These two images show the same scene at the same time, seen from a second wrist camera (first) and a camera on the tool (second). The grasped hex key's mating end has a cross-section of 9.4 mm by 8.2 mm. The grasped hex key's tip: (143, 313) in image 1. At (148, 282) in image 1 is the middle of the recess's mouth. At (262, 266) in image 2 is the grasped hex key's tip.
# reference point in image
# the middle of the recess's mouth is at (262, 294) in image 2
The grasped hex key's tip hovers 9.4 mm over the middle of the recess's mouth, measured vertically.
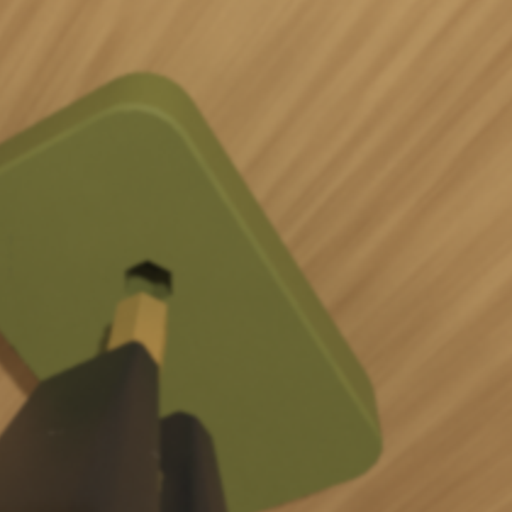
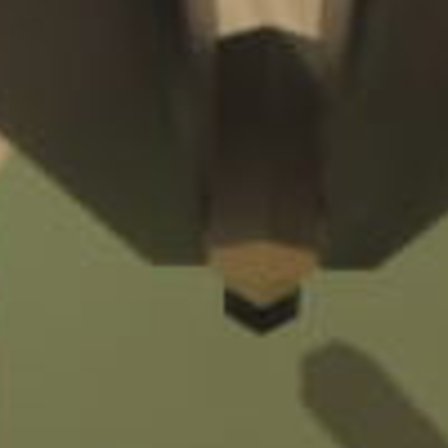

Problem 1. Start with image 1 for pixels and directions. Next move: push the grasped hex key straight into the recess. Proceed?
Yes. It's lined up and straight, so push it straight in.
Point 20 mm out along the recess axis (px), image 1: (135, 352)
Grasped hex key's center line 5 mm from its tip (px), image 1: (140, 331)
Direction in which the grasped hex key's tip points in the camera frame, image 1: [0.12, -0.47, 0.88]
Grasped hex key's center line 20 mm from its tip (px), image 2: (264, 192)
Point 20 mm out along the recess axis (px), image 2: (263, 231)
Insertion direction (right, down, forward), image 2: [-0.03, 0.21, 0.98]
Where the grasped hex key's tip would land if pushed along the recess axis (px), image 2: (262, 294)
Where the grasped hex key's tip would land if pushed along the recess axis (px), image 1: (149, 282)
